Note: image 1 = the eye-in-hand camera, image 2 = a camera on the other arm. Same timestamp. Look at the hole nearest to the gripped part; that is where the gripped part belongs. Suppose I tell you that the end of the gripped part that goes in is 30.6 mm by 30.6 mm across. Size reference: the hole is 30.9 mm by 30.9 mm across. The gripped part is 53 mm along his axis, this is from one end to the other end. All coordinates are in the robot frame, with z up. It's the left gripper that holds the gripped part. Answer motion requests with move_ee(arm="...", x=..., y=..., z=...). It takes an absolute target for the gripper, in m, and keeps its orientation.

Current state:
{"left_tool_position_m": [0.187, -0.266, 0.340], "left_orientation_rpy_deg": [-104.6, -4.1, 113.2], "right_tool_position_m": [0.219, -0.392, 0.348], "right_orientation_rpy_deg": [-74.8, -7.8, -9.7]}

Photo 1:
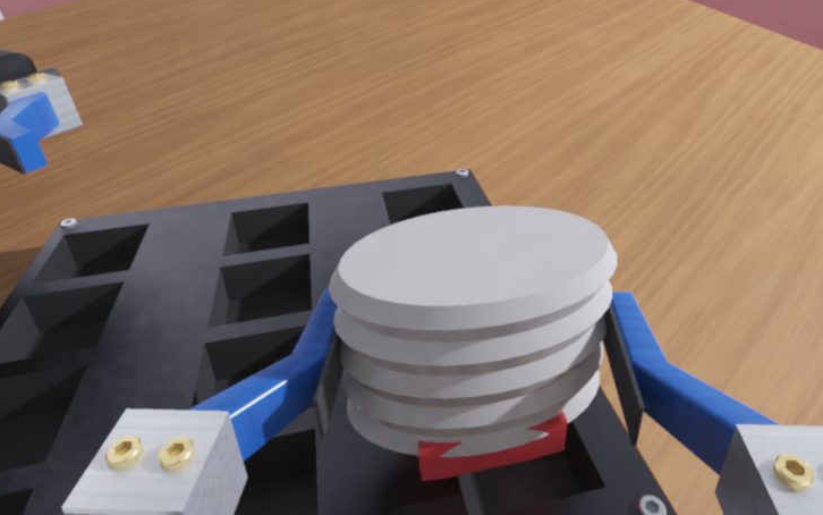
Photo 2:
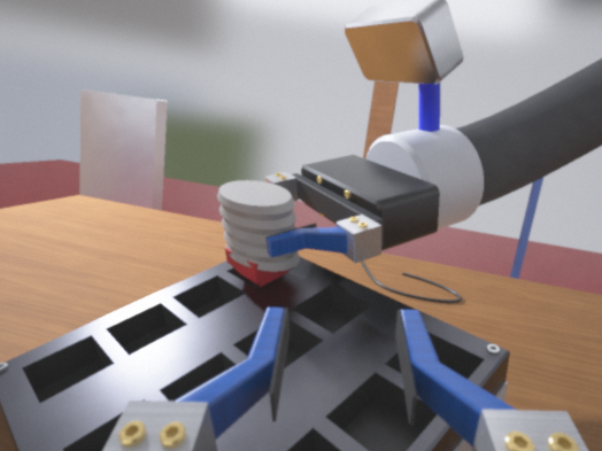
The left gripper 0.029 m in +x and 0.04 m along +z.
move_ee(arm="left", x=0.216, y=-0.266, z=0.380)
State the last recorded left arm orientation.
[-104.6, -4.1, 113.2]
